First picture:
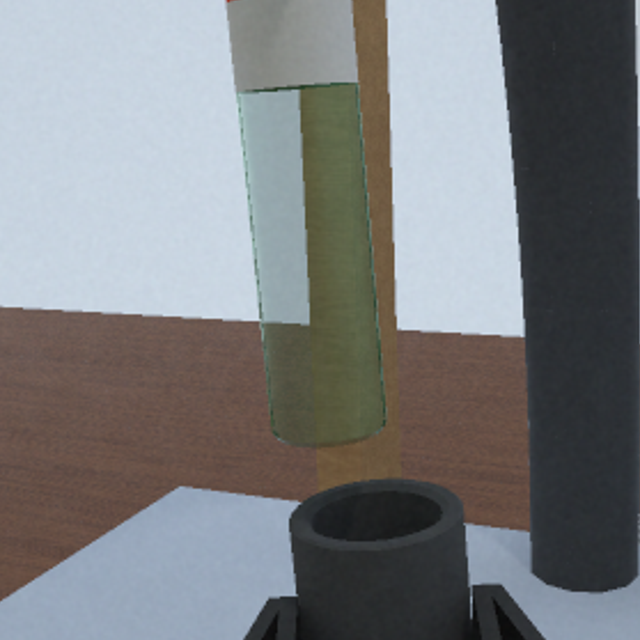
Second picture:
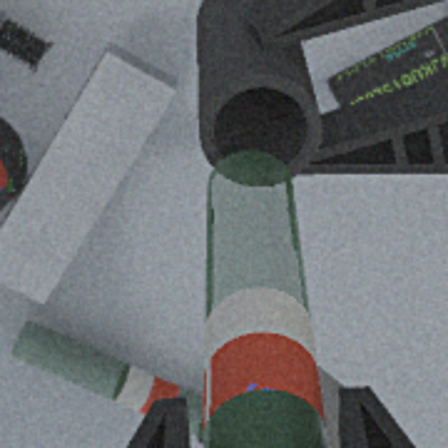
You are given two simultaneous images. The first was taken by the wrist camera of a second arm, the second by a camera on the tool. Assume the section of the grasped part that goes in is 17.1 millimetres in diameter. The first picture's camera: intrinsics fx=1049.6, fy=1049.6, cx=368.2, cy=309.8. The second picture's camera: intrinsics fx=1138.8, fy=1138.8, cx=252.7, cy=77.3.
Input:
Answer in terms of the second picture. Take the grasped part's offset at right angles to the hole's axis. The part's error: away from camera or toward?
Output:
Away from the camera.
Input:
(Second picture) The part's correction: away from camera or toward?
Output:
Toward the camera.
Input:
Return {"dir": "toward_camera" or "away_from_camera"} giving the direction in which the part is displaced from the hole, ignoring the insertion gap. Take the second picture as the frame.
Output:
{"dir": "away_from_camera"}
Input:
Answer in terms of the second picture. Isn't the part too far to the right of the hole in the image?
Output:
No
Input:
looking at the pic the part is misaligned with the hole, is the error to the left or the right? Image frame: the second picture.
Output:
to the left
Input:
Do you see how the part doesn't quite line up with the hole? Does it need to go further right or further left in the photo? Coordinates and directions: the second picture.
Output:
It needs to go further right.
